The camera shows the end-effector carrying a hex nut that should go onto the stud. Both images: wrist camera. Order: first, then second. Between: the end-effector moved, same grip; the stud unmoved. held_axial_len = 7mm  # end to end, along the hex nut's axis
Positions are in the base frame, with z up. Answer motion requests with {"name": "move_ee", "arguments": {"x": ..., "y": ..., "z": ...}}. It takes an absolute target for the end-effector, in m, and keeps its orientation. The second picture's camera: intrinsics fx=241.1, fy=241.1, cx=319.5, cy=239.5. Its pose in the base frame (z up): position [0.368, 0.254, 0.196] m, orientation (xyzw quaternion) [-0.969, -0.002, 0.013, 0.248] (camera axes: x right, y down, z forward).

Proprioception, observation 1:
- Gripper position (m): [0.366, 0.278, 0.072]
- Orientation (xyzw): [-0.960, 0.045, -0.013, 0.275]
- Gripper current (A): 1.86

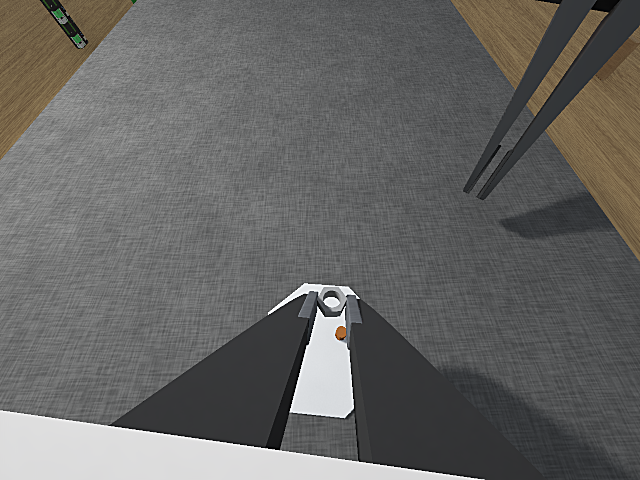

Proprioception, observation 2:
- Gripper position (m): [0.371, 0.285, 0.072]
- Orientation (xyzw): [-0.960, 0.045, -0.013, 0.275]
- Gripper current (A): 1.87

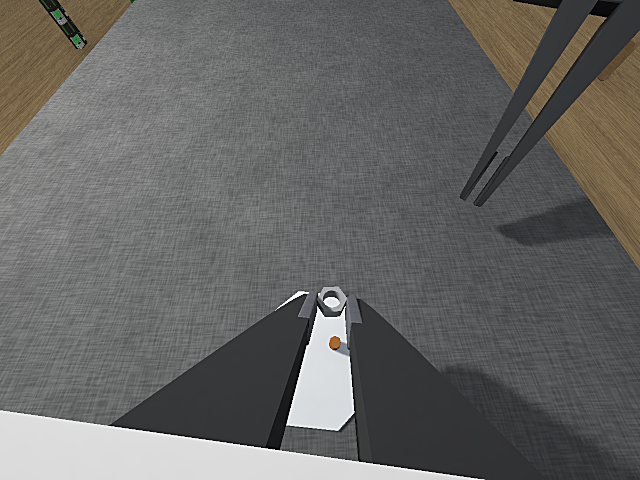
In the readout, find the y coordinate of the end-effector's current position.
0.285

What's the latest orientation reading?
[-0.960, 0.045, -0.013, 0.275]
